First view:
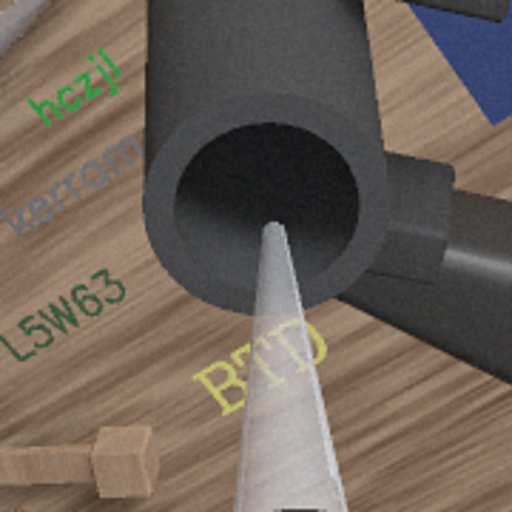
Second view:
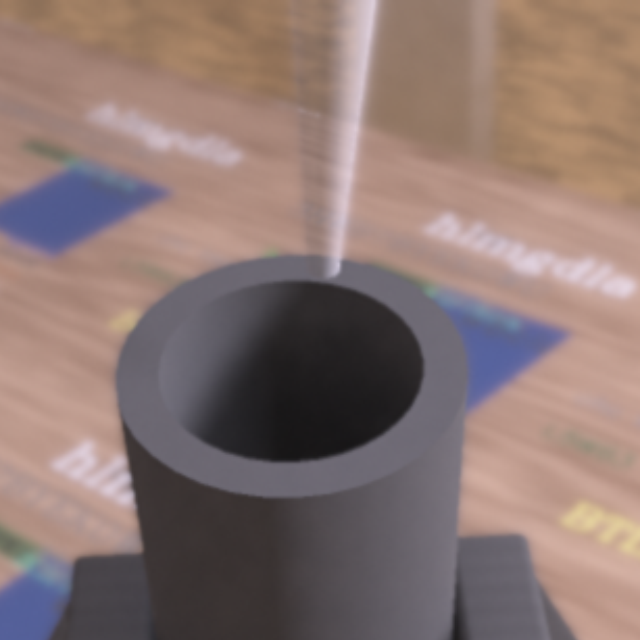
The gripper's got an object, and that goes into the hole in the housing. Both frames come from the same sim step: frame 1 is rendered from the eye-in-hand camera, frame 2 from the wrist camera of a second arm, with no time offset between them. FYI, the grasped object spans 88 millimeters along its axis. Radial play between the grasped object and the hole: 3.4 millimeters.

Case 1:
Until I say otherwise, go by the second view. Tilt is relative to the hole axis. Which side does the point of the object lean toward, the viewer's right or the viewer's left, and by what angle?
The viewer's left, 3°
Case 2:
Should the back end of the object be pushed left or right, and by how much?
Left, 3°
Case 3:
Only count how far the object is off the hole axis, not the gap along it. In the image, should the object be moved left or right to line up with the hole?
Left
